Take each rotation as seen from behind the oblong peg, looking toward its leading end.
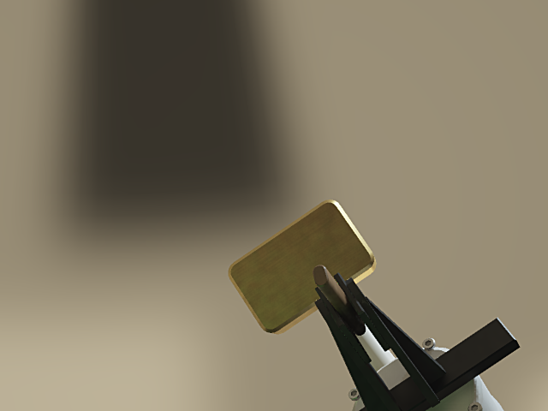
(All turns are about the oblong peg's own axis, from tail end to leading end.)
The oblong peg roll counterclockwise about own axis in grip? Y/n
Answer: yes
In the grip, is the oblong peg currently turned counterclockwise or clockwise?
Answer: counterclockwise
